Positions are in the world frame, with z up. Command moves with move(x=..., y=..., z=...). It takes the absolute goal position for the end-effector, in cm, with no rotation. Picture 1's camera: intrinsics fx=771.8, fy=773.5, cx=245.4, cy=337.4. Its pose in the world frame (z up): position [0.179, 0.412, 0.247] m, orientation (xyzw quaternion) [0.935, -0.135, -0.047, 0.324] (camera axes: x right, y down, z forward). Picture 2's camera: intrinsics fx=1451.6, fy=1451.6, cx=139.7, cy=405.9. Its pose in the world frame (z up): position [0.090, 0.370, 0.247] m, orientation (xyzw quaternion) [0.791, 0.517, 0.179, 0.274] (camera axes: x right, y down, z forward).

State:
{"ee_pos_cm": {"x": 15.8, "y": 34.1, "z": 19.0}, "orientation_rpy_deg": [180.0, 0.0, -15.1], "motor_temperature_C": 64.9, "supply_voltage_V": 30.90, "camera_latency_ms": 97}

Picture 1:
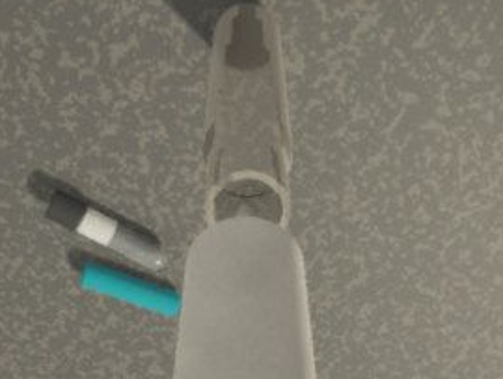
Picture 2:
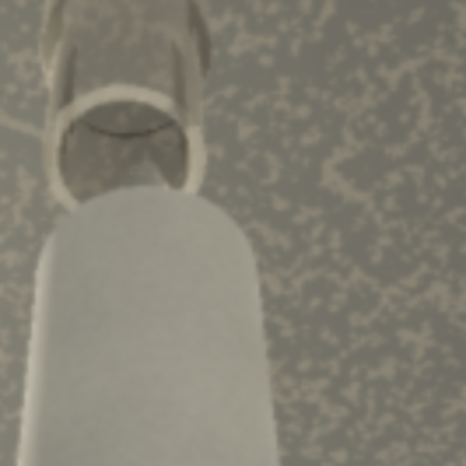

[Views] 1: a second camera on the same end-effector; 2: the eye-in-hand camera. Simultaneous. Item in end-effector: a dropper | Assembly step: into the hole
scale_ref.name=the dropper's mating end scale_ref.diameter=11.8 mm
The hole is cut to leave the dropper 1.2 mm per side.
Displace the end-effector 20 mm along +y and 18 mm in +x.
move(x=17.6, y=36.1, z=19.0)
